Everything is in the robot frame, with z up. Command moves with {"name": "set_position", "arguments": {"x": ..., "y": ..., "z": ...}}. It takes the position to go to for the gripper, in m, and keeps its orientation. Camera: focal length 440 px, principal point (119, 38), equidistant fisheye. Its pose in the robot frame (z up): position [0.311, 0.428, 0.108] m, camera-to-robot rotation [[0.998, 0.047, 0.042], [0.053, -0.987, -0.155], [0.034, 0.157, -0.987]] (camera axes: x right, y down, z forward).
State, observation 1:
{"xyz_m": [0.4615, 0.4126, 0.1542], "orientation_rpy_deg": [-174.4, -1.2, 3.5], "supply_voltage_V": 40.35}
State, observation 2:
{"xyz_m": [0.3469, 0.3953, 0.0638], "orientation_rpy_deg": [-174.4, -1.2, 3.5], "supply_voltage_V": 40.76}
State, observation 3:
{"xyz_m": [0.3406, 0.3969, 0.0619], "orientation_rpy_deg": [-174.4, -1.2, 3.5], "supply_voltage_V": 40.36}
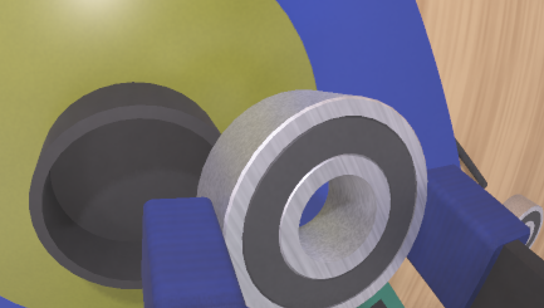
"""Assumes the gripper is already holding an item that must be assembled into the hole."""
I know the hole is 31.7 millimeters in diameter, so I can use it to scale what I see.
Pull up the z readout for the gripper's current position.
0.0619 m
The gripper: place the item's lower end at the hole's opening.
{"name": "set_position", "arguments": {"x": 0.3184, "y": 0.3894, "z": 0.0525}}
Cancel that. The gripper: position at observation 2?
[0.3469, 0.3953, 0.0638]
